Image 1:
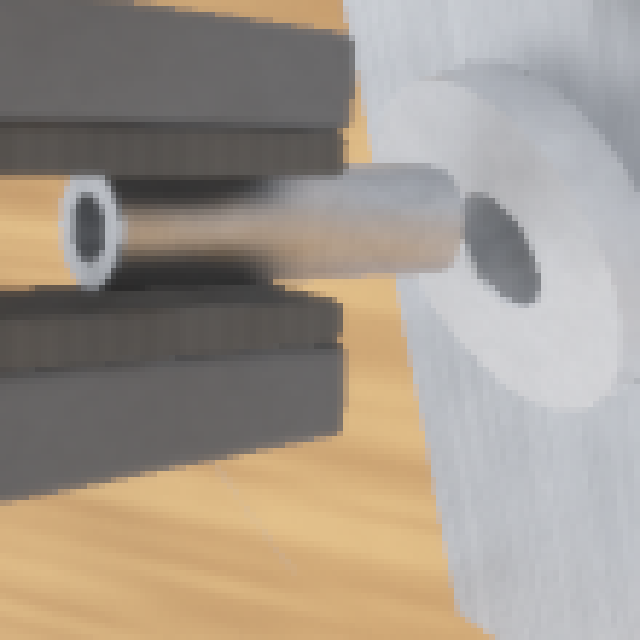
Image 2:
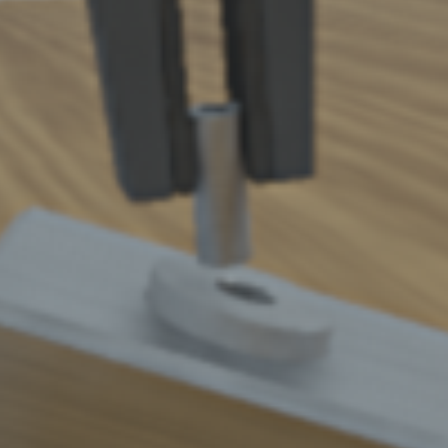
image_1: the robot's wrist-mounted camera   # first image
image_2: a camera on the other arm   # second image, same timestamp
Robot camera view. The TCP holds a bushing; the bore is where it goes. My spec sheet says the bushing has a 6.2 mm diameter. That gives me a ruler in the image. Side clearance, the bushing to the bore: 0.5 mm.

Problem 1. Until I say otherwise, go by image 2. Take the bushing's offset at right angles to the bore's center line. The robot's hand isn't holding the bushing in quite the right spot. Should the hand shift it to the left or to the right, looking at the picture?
It should shift it to the right.
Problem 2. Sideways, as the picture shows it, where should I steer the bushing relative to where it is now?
Further right
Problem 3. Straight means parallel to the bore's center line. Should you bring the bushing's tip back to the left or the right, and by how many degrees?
The left, 20.2°
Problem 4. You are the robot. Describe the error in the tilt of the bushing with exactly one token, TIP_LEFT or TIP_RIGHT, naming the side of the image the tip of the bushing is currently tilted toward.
TIP_RIGHT
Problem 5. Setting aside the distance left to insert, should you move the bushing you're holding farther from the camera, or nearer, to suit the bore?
Farther
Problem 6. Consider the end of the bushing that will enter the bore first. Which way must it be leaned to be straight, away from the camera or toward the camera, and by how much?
Toward the camera, 7.1°
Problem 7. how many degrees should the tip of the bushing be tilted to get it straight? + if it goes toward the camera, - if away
+7.1°
